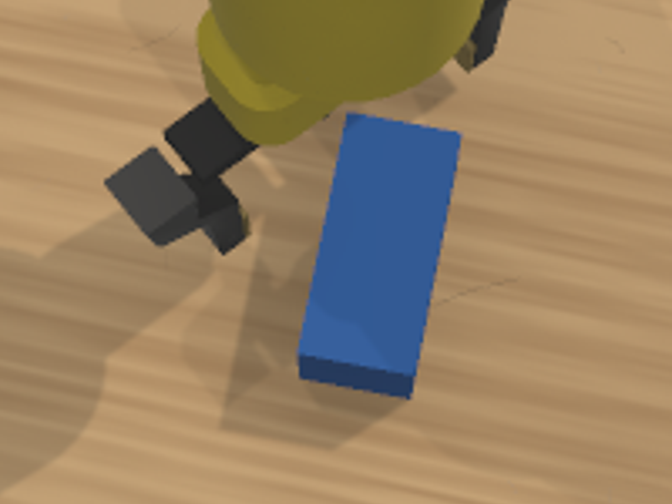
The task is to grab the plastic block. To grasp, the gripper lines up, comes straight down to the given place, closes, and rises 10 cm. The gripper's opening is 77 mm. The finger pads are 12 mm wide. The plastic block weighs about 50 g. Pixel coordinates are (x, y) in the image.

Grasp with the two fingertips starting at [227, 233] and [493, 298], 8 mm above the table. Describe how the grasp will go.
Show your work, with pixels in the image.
Way in: clear.
The fingers overlap it by 16 mm from their tips.
Width at the pads: 31 mm
Once gripped, the pads press on it head-on.
Weight: about 50 g
Center of mass: [379, 257], 2 mm horizontally from the middle of where it's gripped
The pads can hold that.
Answer: It's held firmly, and lifts cleanly.
